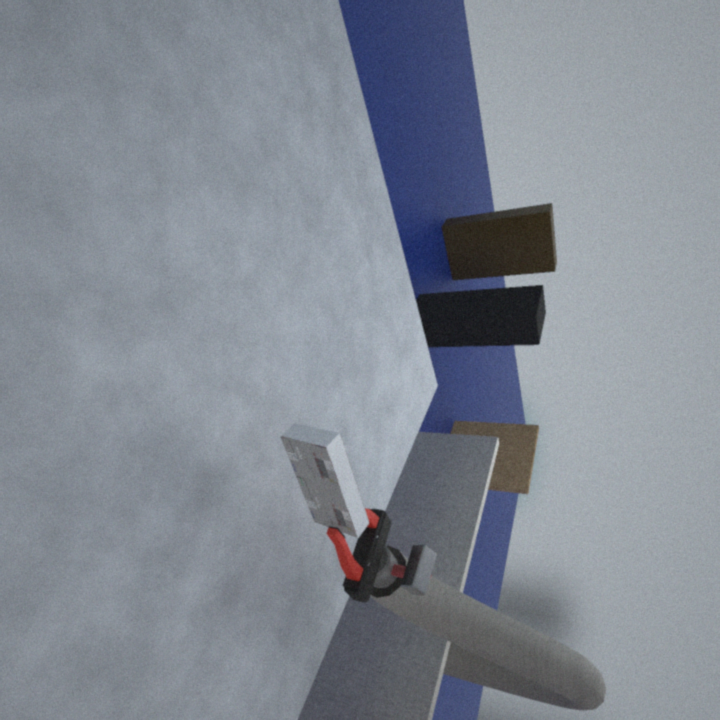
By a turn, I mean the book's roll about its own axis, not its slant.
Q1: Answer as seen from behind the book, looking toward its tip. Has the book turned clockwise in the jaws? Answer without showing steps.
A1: no

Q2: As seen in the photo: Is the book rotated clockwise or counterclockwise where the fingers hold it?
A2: clockwise
